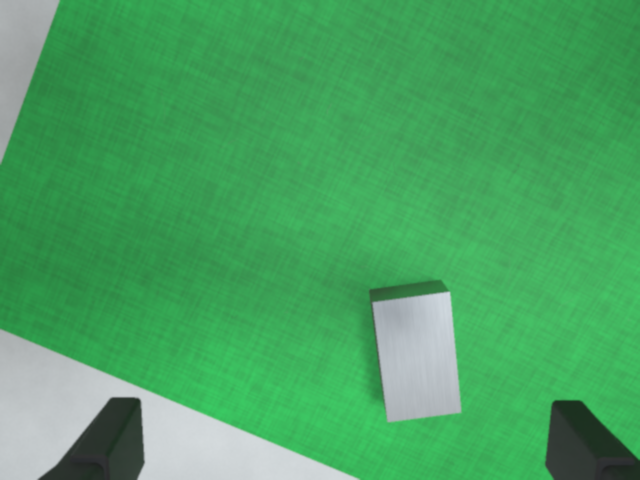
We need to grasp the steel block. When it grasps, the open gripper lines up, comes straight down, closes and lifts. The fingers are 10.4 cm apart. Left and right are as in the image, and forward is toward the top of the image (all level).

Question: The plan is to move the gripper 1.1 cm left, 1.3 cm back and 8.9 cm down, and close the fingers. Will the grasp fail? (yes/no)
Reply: yes

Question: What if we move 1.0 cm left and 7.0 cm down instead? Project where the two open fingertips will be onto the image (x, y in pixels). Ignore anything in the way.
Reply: [167, 330] and [450, 332]

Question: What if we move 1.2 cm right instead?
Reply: [189, 431] and [592, 433]

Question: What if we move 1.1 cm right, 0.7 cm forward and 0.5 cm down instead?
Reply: [188, 395] and [582, 398]

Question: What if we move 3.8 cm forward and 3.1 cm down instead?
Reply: [164, 257] and [518, 261]

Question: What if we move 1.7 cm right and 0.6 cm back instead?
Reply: [209, 451] and [609, 453]

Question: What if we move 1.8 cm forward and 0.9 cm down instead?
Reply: [148, 351] and [540, 354]

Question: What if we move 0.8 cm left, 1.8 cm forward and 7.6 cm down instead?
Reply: [173, 278] and [453, 281]
